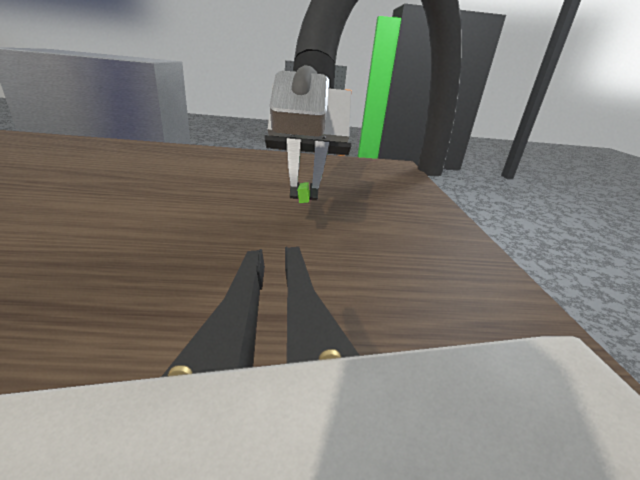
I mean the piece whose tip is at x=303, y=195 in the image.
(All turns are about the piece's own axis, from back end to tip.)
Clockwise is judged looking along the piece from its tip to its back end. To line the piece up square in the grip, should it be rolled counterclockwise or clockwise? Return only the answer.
Clockwise
